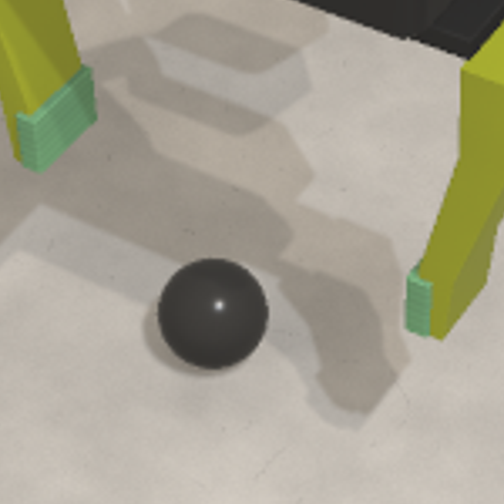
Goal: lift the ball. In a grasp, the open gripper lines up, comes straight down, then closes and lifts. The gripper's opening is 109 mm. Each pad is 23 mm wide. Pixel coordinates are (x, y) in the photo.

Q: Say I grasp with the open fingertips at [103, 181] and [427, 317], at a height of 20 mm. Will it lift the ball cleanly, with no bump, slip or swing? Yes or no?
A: No
